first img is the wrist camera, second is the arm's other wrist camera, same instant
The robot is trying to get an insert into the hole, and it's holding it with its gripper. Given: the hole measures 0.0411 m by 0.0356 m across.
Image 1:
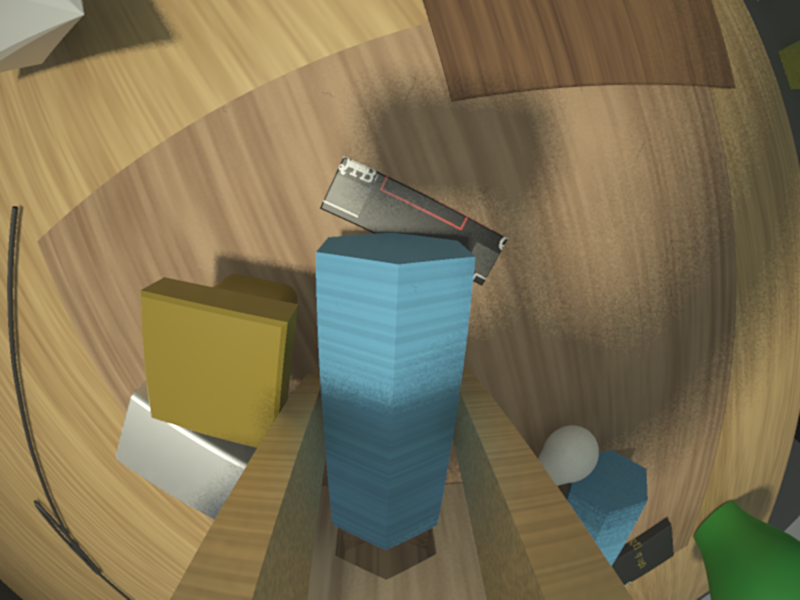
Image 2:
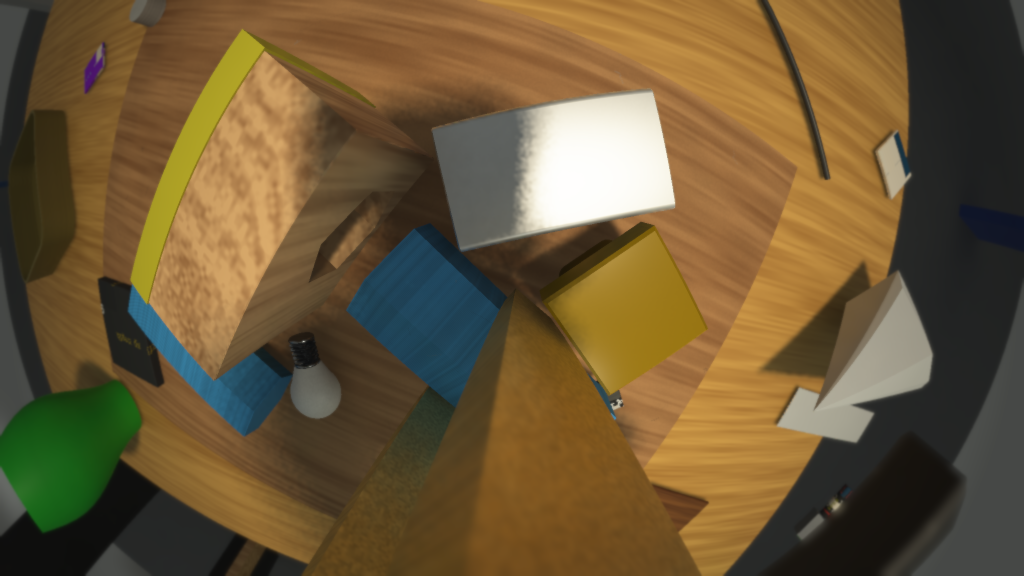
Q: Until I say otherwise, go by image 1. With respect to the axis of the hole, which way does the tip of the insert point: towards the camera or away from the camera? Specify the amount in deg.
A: away, 0.4°
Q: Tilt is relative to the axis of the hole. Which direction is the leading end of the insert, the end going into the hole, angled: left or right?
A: left
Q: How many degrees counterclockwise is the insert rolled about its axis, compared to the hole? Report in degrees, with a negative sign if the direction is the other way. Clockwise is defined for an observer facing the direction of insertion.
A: 0.0
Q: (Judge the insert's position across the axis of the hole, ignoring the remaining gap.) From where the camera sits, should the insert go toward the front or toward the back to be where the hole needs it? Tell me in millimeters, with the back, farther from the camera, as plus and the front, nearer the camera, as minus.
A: -2.3 mm
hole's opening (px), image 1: x=385, y=534
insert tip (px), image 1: x=384, y=504
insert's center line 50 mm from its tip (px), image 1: x=389, y=385
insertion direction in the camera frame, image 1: [0.00, 0.95, 0.32]
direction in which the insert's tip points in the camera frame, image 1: [-0.03, 0.94, 0.33]
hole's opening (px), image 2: x=351, y=234
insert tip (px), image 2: x=388, y=264
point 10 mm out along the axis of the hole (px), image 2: x=374, y=255
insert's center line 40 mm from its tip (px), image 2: x=477, y=348
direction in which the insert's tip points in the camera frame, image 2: [-0.71, -0.68, -0.18]
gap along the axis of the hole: 15.3 mm
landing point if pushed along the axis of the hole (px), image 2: x=354, y=234
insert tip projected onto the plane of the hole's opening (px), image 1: x=385, y=529
